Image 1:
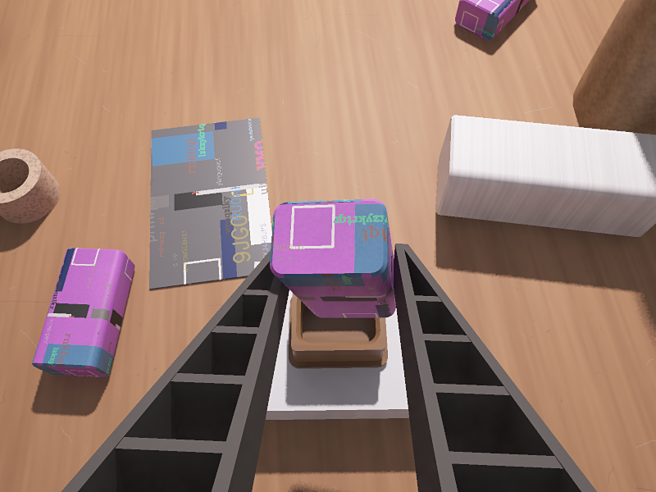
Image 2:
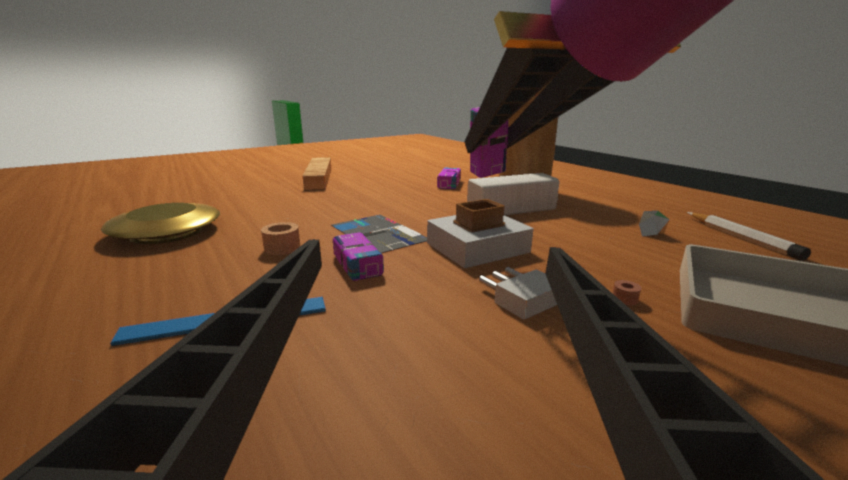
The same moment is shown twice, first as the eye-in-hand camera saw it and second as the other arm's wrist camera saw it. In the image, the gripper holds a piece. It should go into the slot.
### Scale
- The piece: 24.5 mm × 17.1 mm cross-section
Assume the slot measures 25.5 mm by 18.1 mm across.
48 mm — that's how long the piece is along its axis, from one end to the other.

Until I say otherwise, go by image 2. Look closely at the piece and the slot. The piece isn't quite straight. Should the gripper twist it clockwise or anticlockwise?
anticlockwise

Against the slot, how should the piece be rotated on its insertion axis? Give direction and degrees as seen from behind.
Anticlockwise 3°

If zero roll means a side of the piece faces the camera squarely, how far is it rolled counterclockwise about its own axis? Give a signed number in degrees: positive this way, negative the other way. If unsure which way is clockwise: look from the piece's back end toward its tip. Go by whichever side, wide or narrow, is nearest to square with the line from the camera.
34

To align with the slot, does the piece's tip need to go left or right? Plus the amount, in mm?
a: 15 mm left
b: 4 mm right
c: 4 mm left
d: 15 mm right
c

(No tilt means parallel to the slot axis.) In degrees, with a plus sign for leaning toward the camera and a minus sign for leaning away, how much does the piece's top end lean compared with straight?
+12°

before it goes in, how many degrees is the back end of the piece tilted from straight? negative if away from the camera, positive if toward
+12°

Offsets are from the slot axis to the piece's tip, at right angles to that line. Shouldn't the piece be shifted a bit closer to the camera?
Yes

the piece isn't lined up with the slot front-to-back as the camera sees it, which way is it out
back, away from the camera
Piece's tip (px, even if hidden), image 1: (354, 289)
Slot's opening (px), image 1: (337, 315)
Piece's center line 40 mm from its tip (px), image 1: (333, 248)
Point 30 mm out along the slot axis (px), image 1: (338, 281)
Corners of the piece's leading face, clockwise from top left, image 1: (316, 264), (393, 263), (393, 315), (314, 315)
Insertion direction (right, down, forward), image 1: [0.01, 0.45, 0.89]
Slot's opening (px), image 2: (480, 204)
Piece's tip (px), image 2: (487, 171)
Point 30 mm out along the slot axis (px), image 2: (482, 167)
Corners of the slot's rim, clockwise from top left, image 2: (460, 204), (486, 199), (500, 205), (473, 209)
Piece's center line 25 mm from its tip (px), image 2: (488, 140)
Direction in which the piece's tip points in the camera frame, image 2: [0.06, 0.83, 0.56]
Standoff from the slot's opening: 26 mm
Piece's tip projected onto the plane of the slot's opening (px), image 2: (485, 204)
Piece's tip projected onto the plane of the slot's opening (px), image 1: (351, 318)
